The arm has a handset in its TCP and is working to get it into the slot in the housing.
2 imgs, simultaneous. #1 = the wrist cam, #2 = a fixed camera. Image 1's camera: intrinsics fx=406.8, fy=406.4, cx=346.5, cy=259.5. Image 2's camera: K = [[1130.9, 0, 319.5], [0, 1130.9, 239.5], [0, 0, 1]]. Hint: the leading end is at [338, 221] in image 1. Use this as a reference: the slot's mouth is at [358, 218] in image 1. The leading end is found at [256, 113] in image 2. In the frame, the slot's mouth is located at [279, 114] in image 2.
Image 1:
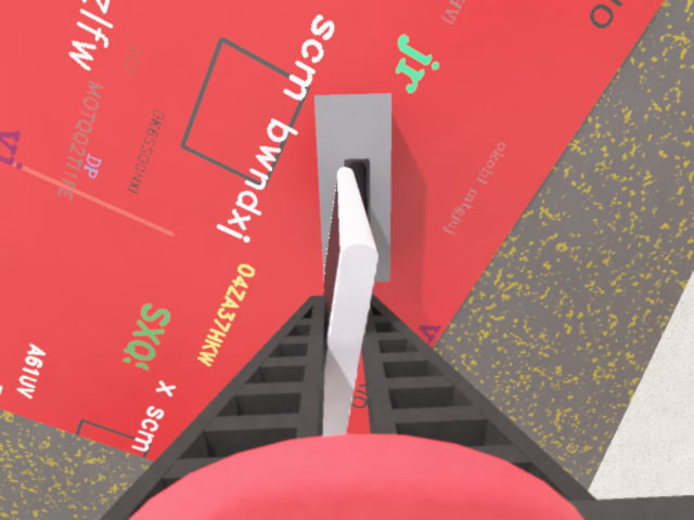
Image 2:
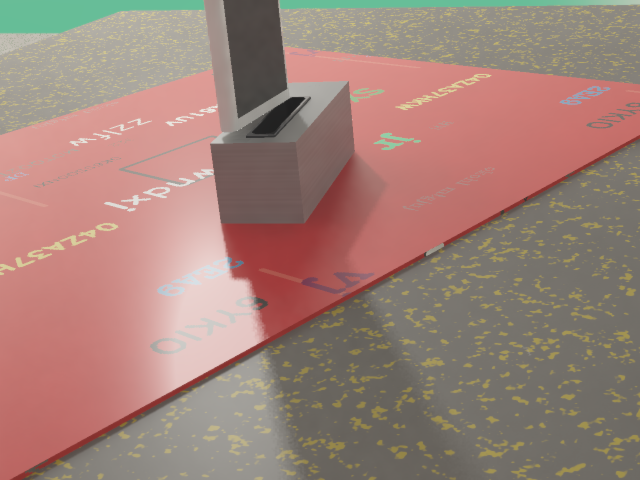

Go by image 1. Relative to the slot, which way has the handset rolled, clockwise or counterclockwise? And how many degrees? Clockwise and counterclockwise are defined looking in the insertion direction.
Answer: 10° clockwise
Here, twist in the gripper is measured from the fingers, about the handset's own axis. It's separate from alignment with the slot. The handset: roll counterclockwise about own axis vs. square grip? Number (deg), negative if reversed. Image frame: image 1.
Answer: -10
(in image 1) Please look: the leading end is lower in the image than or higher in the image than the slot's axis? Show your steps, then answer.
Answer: Leading end at [338, 221], slot at [358, 218]
Gap along the axis ≈ 0.9 mm
Pushed straight in, it lands at [338, 221]
Its miss has a component of 2.7 px down in the image
Scale that way ≈ 1.8 px/mm
Offset = 2.7 / 1.8 = 1.5 mm
=> Lower
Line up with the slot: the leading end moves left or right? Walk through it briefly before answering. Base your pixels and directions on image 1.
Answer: Leading end at [338, 221], slot at [358, 218]
Gap along the axis ≈ 0.9 mm
Pushed straight in, it lands at [338, 221]
Its miss has a component of 19.4 px left
Scale that way ≈ 1.85 px/mm
Offset = 19.4 / 1.85 = 10.5 mm
=> Right
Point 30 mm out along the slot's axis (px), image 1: [361, 233]
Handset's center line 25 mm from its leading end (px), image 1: [339, 234]
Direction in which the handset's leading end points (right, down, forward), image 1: [-0.03, -0.34, 0.94]
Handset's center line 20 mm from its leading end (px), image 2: [251, 70]
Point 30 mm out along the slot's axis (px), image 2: [272, 48]
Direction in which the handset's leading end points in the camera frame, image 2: [0.09, 0.93, 0.37]
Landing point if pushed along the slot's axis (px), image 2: [256, 115]
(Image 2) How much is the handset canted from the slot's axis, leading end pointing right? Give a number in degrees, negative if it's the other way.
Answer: 0
